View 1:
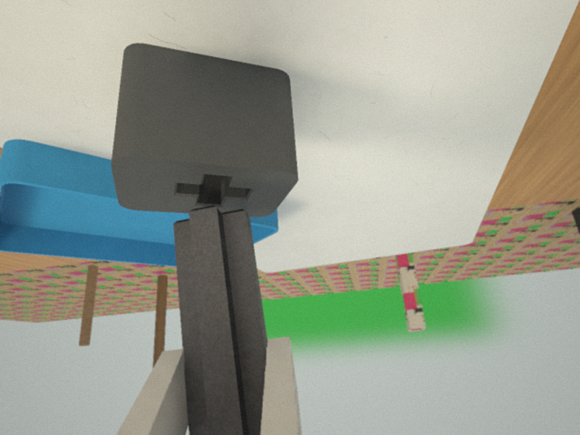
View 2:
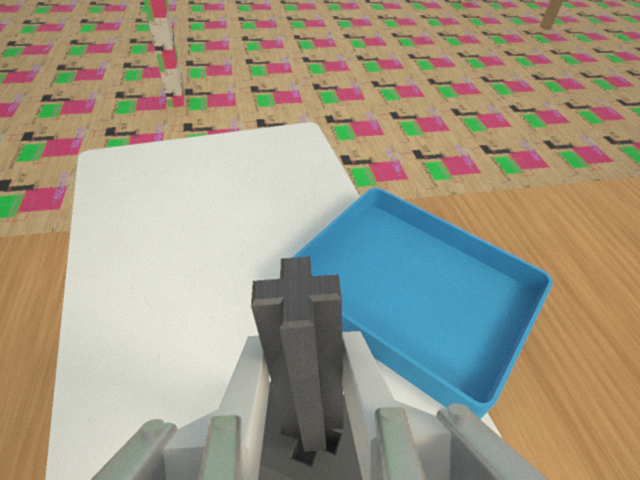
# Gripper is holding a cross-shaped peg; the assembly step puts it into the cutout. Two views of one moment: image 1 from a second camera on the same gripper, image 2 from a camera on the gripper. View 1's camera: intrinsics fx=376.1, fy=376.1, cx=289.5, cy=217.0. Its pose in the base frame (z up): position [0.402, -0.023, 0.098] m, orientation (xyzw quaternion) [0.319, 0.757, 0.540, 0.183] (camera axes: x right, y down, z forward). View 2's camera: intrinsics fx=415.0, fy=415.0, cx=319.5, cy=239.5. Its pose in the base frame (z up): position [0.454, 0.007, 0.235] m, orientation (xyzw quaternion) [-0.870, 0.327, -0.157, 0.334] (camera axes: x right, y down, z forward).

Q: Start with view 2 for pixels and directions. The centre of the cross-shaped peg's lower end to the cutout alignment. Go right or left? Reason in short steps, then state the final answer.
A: Tip at [313, 421], cutout at [311, 432]
Gap along the axis ≈ 8.9 mm
Pushed straight in, it lands at [313, 428]
Its miss has a component of 1.3 px right
Scale that way ≈ 2.24 px/mm
Offset = 1.3 / 2.24 = 0.6 mm
=> Left

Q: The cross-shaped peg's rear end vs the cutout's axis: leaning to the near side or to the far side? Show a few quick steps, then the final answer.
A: If it were straight, the cross-shaped peg would be seen about 20° from end-on
It's seen about 22° from end-on
Its rear end leans 22 - 20 = 2° to the far side, so its tip points to the near side
=> Far side

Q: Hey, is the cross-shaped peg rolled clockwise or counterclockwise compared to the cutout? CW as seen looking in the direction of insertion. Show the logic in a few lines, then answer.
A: Across its tip, its midline runs from [288, 423] to [339, 419]
Matched to the cutout, that would run from [290, 413] to [338, 429]
So it's rolled about 23° counterclockwise
=> Counterclockwise

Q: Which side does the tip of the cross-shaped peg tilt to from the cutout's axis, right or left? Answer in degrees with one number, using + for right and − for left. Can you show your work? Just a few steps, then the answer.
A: Tip at [313, 421]
50 mm back along its center line: [306, 363]
If it were straight, that would be at [320, 368]
The difference has a component of 14.9 px left
At about 2.89 px/mm, that's 14.9 / 2.89 = 5.2 mm
Its rear end leans asin(5.2 / 50) = 6° that way, so its tip points right
=> 6

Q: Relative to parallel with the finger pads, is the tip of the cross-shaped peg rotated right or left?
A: Right

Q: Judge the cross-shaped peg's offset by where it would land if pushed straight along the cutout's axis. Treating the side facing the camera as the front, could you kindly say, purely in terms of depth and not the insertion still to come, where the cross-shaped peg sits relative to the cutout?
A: Behind it

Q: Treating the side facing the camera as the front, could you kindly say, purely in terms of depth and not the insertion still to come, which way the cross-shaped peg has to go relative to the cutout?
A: Toward the front
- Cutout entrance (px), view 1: [213, 192]
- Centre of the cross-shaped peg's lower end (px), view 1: [212, 217]
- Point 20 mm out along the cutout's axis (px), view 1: [213, 246]
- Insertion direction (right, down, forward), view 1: [-0.07, -0.93, 0.35]
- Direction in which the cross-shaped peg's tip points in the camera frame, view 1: [-0.17, -0.94, 0.31]
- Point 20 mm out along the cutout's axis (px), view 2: [313, 415]
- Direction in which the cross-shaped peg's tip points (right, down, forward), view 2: [0.04, 0.71, 0.70]
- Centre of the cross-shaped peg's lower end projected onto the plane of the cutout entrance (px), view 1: [212, 194]
